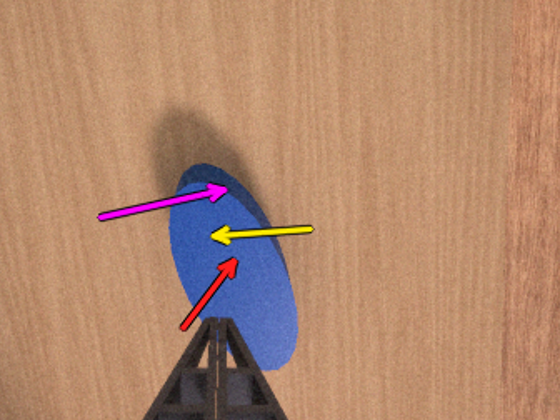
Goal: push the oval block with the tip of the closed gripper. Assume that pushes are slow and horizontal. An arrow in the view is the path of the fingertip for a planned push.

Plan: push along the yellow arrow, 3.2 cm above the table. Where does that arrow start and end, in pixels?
From (310, 229) to (214, 236)

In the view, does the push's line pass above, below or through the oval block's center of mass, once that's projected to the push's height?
Above it

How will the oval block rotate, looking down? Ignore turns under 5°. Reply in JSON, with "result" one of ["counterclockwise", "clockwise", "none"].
{"result": "counterclockwise"}
